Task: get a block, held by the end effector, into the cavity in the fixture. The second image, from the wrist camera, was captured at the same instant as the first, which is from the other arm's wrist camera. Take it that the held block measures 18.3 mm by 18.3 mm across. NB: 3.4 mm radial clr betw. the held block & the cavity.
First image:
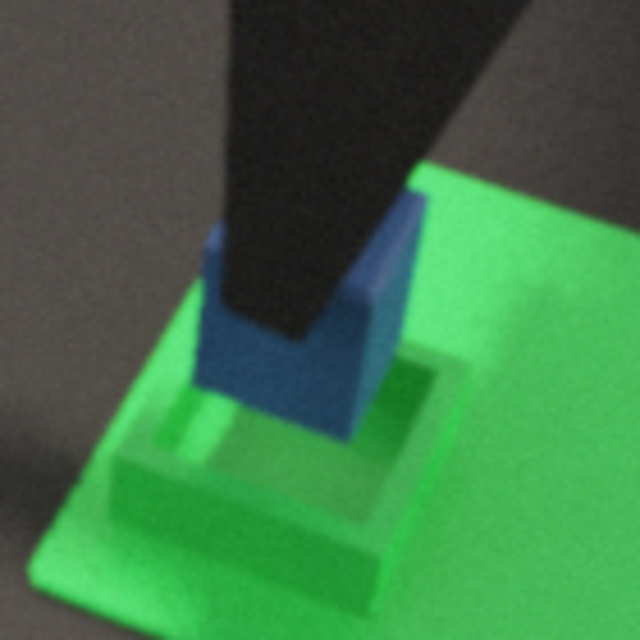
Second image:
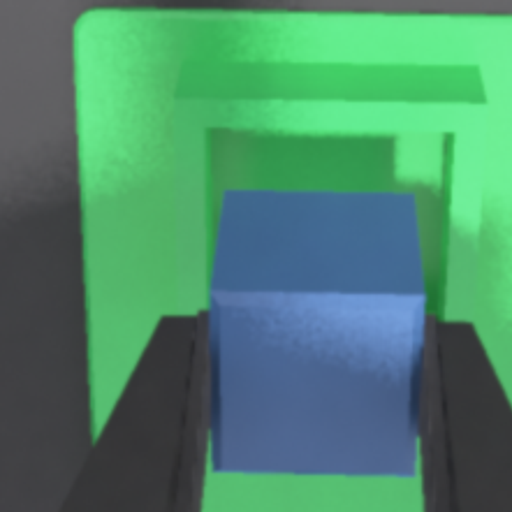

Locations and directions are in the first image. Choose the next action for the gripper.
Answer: It's lined up and straight, so guide it straight in.
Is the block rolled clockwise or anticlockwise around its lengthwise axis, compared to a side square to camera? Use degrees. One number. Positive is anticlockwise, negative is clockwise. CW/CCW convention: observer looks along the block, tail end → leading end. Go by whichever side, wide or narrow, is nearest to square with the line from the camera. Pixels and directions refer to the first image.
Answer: -14
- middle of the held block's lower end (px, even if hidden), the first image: (296, 364)
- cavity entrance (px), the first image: (296, 407)
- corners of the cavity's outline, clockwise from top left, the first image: (233, 297), (440, 370), (365, 526), (149, 444)
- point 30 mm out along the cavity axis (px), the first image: (326, 217)
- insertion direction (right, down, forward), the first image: [0.00, 0.73, 0.68]
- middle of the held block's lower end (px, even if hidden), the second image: (317, 272)
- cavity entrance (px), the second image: (327, 243)
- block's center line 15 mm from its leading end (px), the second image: (316, 345)
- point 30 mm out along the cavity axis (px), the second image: (325, 390)
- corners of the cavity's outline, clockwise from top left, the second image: (204, 127), (455, 132), (442, 351), (207, 346)
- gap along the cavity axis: 8 mm
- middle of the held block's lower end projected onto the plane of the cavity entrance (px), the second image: (318, 238)
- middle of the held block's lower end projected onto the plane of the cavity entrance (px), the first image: (289, 411)
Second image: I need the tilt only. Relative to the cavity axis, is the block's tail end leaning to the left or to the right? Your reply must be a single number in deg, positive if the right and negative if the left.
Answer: 0
